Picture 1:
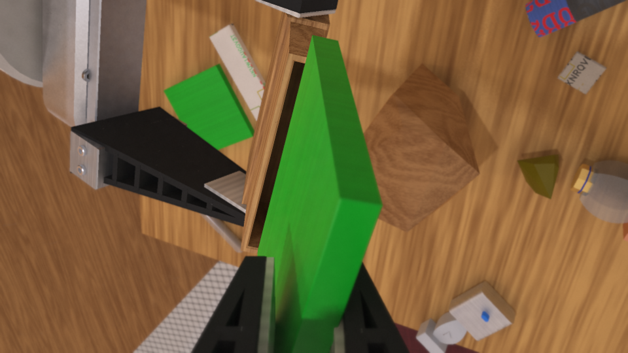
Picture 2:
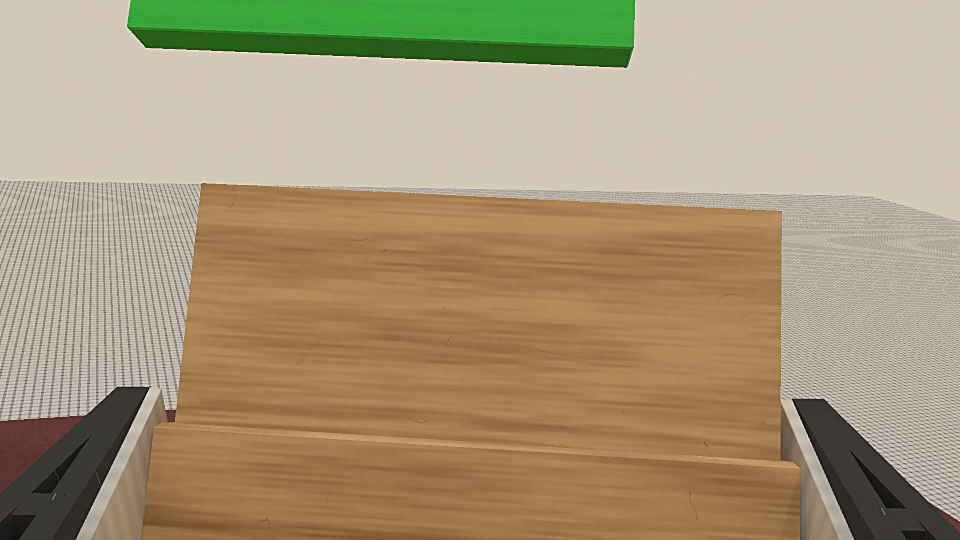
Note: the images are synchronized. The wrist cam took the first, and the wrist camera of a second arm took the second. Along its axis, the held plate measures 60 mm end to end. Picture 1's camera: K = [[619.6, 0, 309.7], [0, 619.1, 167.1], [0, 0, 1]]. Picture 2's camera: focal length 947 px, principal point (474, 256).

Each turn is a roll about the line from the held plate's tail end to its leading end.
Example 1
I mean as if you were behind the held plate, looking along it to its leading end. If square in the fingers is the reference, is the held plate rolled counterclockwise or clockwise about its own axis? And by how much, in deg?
clockwise, 13°

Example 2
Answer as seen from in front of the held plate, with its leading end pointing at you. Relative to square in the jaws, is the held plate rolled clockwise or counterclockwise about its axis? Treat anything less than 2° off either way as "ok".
counterclockwise

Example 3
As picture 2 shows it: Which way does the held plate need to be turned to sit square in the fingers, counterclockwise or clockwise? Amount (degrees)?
clockwise, 13°
